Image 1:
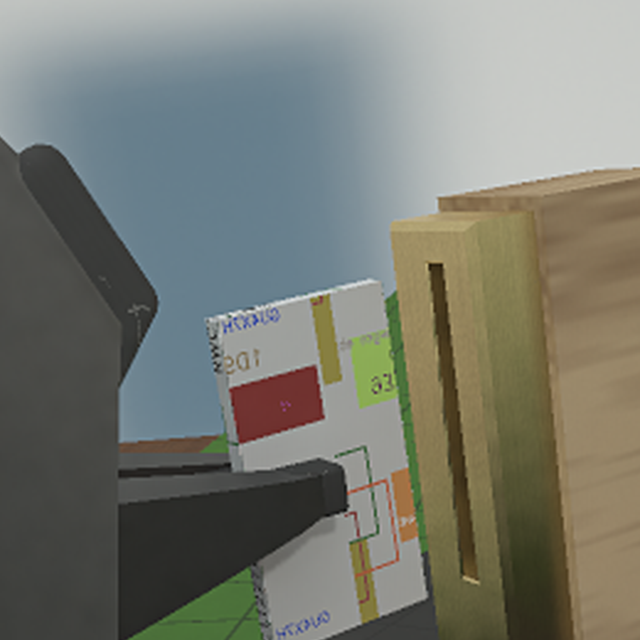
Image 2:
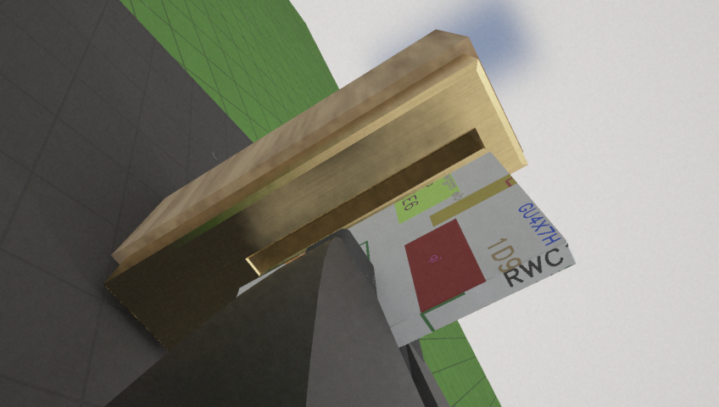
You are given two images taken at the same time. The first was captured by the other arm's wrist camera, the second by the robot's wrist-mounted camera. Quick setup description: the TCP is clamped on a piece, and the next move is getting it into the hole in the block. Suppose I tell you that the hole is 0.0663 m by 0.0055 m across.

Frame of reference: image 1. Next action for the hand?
Tilt the piece's rear end 2° up in the image and 3° farther from the camera, pivoting on its leading end. Then push it straight in.
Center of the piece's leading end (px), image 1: (398, 442)
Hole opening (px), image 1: (452, 426)
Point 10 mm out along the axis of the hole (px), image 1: (412, 437)
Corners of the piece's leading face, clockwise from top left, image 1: (368, 279), (382, 280), (427, 597), (414, 593)
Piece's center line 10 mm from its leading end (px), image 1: (358, 455)
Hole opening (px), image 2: (360, 206)
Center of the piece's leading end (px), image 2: (362, 231)
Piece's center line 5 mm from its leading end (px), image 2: (363, 242)
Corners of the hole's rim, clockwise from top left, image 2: (247, 259), (474, 129), (483, 148), (259, 274)
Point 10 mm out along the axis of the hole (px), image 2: (362, 223)
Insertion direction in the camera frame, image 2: [-0.03, -0.39, 0.92]
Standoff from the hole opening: 13.4 mm
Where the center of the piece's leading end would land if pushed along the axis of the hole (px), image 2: (360, 207)
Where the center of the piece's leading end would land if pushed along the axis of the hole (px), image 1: (453, 427)
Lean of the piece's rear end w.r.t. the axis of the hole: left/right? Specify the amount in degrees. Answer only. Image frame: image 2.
0°
